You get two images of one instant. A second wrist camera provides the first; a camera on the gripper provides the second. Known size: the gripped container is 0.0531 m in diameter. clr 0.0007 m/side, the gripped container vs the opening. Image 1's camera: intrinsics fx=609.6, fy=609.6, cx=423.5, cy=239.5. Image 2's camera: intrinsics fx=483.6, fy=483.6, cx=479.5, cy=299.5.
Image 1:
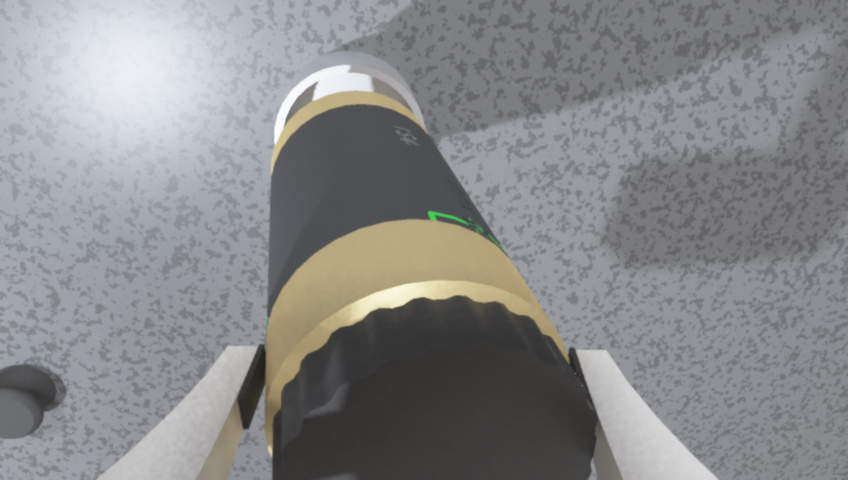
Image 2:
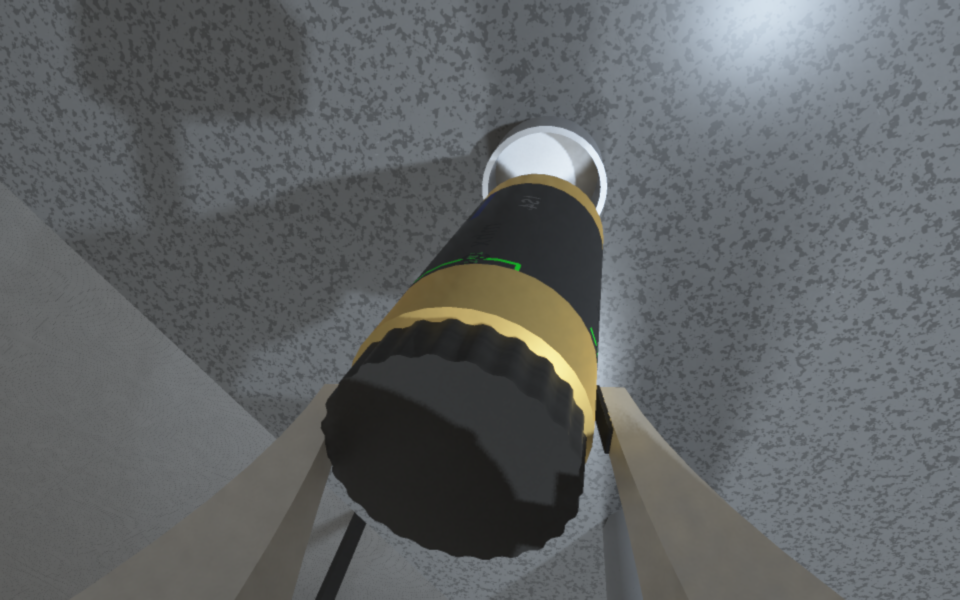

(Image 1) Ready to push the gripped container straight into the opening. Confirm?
No. Tilt the gripped container's tail end 4 deg left, pivoting on its leading end. Move the gripped container 0.59 cm away from the camera. Then push it straight in.

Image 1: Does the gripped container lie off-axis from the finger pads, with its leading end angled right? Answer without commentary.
no
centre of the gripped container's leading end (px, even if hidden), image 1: [354, 169]
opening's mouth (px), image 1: [351, 141]
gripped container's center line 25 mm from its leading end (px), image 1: [363, 200]
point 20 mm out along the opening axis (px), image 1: [353, 158]
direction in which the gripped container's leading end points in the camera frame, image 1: [-0.21, -0.47, 0.86]
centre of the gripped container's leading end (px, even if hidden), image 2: [536, 237]
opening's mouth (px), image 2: [543, 190]
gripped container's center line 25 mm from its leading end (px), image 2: [527, 260]
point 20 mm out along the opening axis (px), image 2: [540, 203]
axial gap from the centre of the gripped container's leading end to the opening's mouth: 4.68 cm
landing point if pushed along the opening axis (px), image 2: [542, 202]
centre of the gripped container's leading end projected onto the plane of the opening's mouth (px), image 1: [350, 127]

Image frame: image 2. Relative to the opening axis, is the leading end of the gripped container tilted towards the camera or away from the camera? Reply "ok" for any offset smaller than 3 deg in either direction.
ok

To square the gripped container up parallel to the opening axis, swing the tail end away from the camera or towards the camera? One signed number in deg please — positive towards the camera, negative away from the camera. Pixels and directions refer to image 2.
-1
